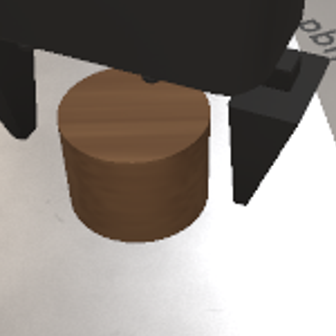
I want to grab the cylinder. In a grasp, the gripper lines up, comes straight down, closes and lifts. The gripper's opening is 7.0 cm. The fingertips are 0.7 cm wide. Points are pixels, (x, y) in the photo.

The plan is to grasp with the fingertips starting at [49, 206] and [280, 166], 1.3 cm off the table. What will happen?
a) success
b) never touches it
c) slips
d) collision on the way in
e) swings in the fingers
a
